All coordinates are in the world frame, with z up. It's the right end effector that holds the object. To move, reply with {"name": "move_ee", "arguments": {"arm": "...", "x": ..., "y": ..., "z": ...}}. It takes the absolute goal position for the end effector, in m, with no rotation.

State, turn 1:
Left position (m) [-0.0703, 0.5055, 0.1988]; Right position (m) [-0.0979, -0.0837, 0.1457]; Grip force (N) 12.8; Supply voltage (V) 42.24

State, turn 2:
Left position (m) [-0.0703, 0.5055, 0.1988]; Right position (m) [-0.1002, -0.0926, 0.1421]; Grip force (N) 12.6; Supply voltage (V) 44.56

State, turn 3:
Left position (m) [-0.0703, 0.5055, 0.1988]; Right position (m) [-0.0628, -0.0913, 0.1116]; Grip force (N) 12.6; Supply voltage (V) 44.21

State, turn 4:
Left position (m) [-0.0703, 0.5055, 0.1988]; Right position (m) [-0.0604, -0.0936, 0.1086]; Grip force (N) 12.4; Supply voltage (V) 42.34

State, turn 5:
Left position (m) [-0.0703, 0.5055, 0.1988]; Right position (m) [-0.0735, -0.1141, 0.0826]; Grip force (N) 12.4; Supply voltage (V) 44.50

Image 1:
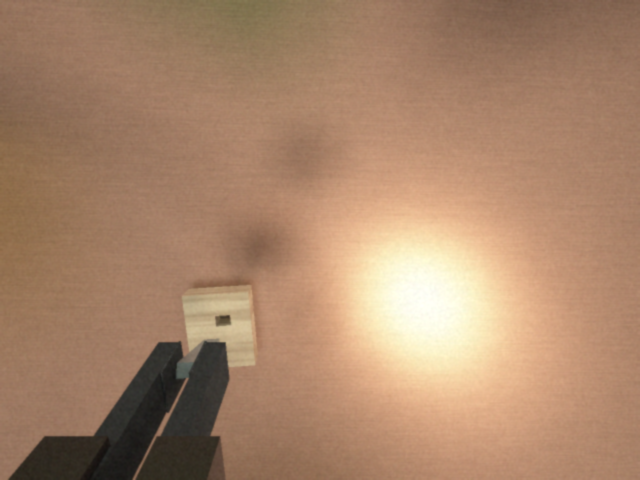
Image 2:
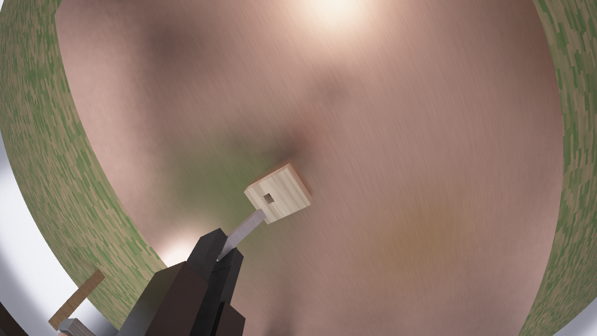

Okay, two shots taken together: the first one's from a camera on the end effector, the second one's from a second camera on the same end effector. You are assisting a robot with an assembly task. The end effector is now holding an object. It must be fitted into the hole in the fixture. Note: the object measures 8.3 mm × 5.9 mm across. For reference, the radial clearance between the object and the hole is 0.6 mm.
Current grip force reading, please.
12.4 N

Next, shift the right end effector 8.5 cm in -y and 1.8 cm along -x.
{"name": "move_ee", "arguments": {"arm": "right", "x": -0.0915, "y": -0.1991, "z": 0.0826}}

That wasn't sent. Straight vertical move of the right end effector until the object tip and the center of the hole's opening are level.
{"name": "move_ee", "arguments": {"arm": "right", "x": -0.0735, "y": -0.1141, "z": 0.0561}}
